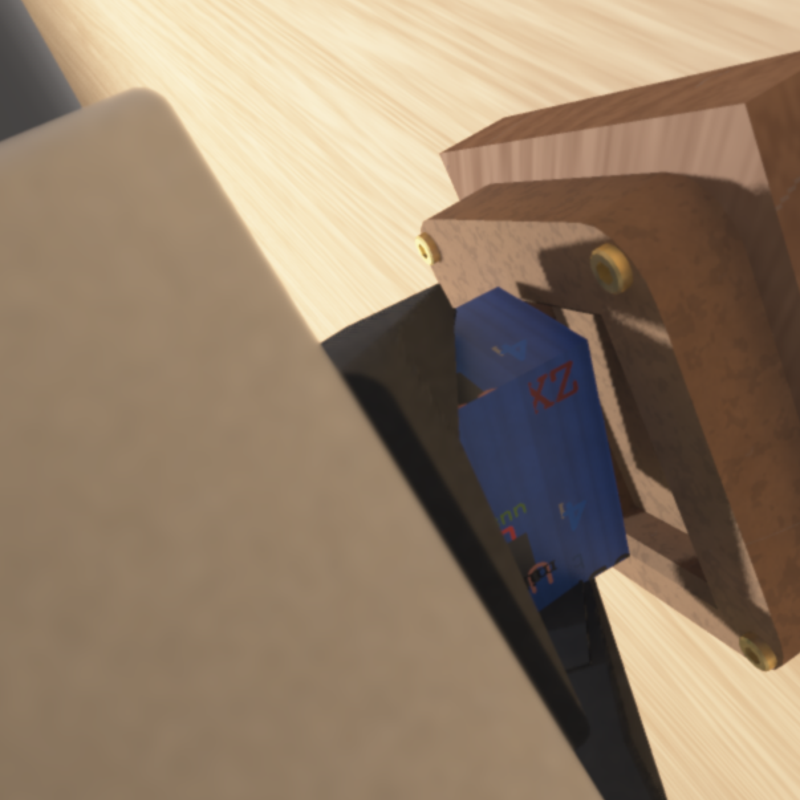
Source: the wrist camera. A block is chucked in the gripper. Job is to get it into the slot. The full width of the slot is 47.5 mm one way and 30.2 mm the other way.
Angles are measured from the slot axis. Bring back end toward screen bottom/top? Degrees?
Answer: Toward screen bottom, 3°
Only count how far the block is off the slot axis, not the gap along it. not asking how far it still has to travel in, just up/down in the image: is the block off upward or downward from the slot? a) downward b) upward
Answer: b
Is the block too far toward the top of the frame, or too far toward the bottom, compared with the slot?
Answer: Too far toward the top
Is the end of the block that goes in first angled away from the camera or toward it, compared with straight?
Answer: away
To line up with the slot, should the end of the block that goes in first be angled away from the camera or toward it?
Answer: toward
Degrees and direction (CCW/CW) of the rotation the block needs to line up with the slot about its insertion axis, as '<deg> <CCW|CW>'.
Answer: 14 CCW
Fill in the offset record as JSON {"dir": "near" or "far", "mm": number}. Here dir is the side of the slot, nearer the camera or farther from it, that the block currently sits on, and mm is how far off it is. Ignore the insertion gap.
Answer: {"dir": "near", "mm": 3.1}
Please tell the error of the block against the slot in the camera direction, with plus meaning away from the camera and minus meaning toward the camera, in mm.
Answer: -3.1 mm
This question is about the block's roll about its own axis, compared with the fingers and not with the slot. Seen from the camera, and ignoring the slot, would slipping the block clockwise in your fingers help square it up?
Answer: No
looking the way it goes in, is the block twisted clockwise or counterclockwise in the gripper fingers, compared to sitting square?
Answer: clockwise
